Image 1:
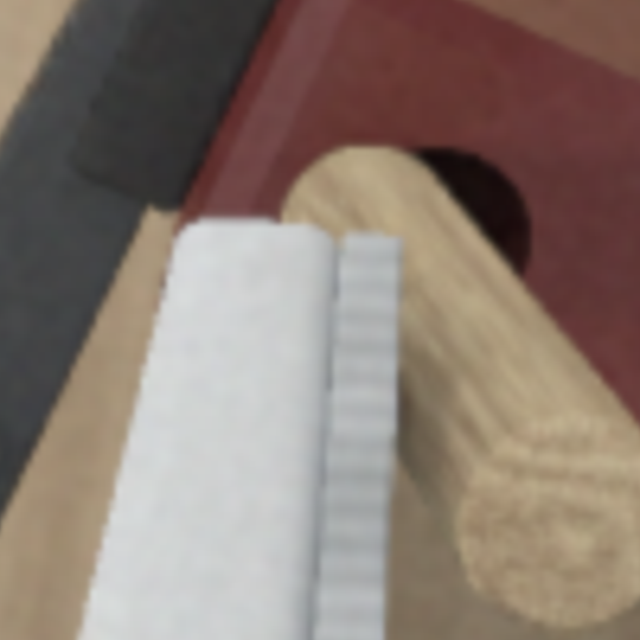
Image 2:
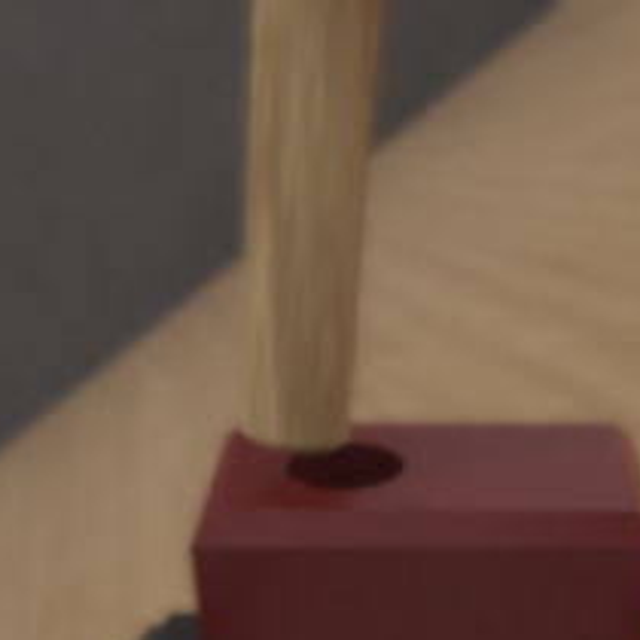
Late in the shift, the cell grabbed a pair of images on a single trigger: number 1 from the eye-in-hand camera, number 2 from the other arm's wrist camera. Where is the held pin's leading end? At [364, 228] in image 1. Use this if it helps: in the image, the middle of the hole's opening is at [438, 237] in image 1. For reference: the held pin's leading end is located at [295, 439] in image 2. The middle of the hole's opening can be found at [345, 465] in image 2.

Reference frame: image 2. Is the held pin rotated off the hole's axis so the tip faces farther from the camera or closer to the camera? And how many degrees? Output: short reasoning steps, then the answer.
If it were straight, the held pin would be seen about 68° from end-on
It's seen about 76° from end-on
Its rear end leans 76 - 68 = 8° farther from the camera, so its tip points closer to the camera
Answer: closer, 8 degrees
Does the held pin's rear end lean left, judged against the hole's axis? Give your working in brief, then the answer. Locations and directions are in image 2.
Tip at [295, 439]
20 mm back along its center line: [309, 158]
If it were straight, that would be at [277, 162]
The difference has a component of 31.6 px right
At about 14.44 px/mm, that's 31.6 / 14.44 = 2.2 mm
Its rear end leans asin(2.2 / 20) = 6° that way, so its tip points left
Answer: no
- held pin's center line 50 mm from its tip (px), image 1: [532, 468]
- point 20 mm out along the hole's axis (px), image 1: [435, 361]
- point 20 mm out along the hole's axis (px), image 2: [335, 197]
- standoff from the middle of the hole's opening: 2.4 mm
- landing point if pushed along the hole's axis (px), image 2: [297, 468]
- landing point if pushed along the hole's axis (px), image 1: [365, 214]
